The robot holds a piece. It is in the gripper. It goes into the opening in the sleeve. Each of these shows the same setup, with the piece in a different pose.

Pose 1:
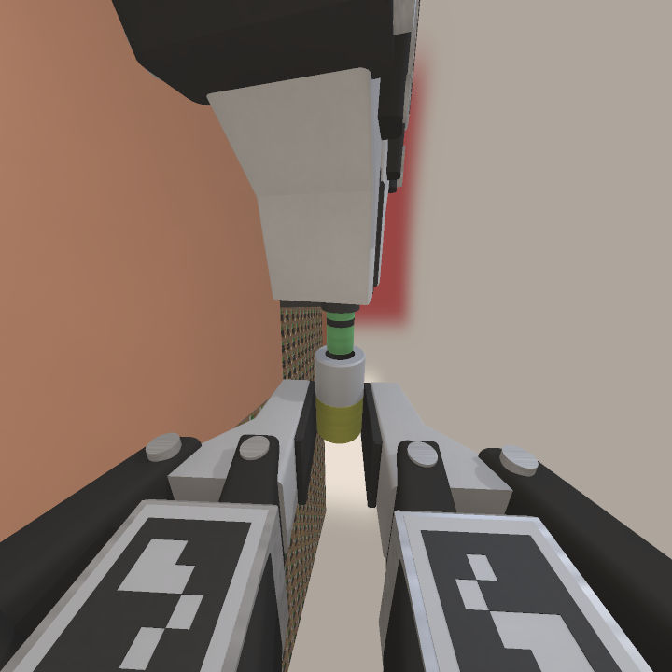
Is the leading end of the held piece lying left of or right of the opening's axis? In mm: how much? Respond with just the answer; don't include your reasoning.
0.0 mm
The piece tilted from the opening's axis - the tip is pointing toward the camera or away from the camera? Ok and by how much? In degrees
0 degrees
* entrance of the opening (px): (340, 353)
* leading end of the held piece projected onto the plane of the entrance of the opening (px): (340, 353)

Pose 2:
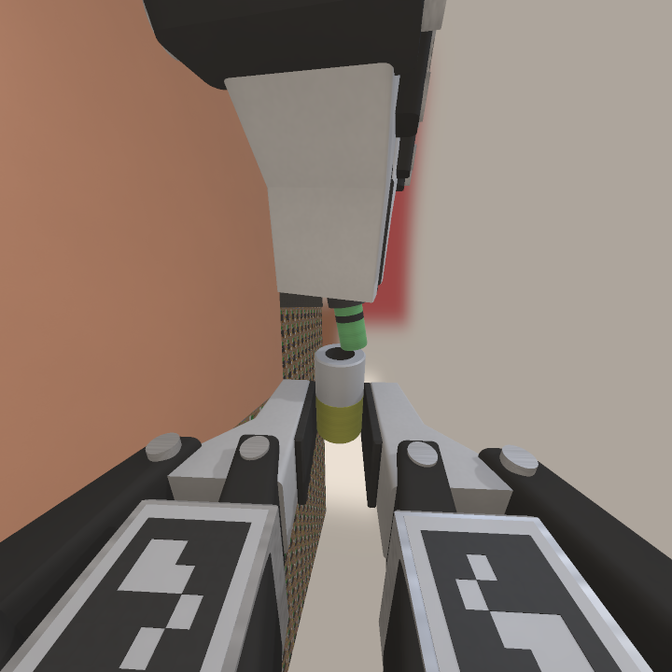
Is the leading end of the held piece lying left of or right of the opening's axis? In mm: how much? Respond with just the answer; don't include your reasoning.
right, 3.5 mm
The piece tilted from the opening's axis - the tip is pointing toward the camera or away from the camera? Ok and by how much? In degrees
toward, 3 degrees
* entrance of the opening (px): (340, 353)
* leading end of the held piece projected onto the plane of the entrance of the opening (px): (353, 354)
